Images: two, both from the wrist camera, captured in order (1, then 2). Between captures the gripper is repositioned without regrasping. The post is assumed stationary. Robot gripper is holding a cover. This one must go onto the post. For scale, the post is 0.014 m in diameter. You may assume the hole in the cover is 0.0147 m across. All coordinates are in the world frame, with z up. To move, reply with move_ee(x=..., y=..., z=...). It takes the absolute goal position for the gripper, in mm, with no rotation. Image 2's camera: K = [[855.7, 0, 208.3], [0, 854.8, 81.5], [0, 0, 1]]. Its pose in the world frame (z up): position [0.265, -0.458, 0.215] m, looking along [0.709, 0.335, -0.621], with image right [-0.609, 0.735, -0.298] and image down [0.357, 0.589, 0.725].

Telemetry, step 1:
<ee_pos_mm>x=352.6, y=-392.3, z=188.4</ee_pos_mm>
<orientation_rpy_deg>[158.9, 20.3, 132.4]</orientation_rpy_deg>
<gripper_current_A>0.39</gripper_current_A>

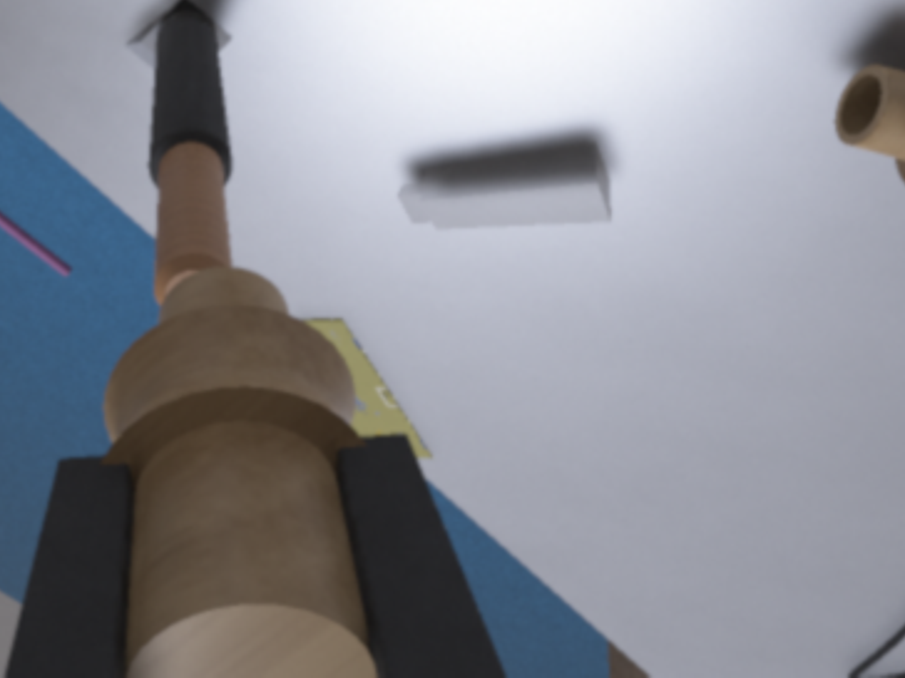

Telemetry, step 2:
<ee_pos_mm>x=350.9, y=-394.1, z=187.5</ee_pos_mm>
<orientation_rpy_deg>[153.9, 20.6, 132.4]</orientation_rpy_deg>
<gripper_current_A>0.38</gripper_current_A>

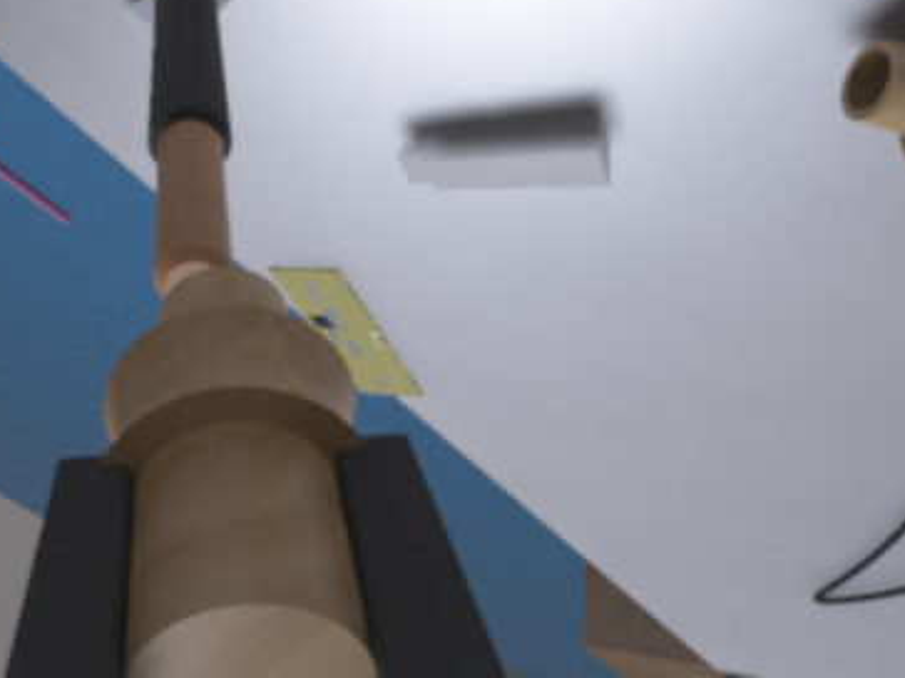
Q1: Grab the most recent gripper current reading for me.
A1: 0.38 A
